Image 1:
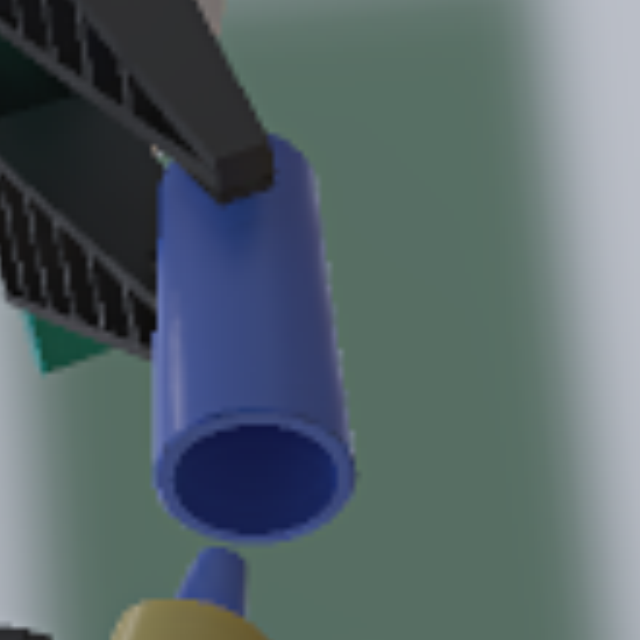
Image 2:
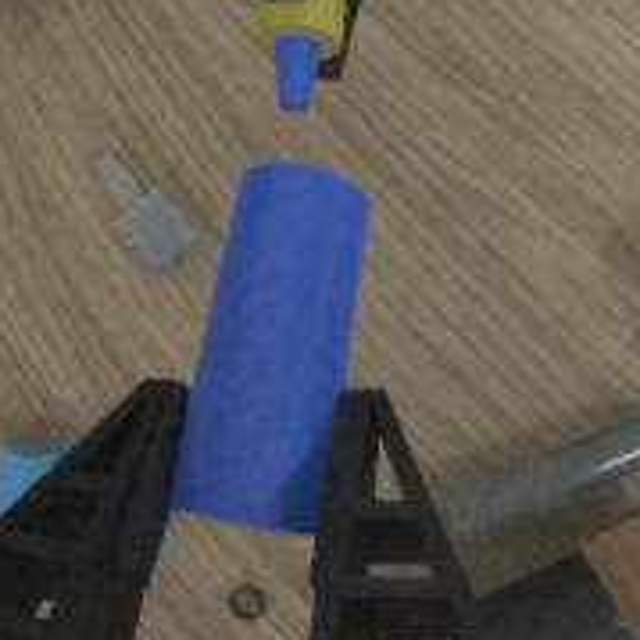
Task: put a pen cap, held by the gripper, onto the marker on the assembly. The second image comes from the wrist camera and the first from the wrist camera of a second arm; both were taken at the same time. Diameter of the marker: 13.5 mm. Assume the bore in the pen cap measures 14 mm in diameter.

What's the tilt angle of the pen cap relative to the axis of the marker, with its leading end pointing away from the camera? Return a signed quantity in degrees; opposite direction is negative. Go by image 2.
11
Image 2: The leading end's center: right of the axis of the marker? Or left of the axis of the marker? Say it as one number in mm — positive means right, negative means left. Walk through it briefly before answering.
Leading end at (305, 195), marker at (293, 107)
Gap along the axis ≈ 11.9 mm
Pushed straight on, it lands at (308, 107)
Its miss has a component of 15.1 px right
Scale that way ≈ 7.52 px/mm
Offset = 15.1 / 7.52 = 2.0 mm
=> 2.0
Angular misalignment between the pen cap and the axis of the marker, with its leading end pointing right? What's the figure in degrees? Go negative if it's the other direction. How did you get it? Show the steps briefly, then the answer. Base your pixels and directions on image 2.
Leading end at (305, 195)
30 mm back along its center line: (262, 424)
If it were straight, that would be at (303, 432)
The difference has a component of 40.0 px left
At about 8.65 px/mm, that's 40.0 / 8.65 = 4.6 mm
Its rear end leans asin(4.6 / 30) = 9° that way, so its leading end points right
=> 9
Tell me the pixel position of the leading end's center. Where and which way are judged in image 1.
(255, 482)
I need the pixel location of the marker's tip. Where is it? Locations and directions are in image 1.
(222, 564)
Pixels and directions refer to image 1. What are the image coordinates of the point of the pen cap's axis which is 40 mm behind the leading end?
(239, 205)
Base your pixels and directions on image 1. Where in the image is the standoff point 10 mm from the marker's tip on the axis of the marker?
(246, 479)
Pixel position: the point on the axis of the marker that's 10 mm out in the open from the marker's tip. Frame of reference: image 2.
(290, 180)
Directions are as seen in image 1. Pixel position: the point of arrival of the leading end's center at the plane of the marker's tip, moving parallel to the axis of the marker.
(227, 583)
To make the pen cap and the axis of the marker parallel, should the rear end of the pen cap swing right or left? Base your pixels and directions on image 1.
Right
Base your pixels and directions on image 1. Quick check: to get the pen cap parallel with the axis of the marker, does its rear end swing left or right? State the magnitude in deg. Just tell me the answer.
Right, 14°
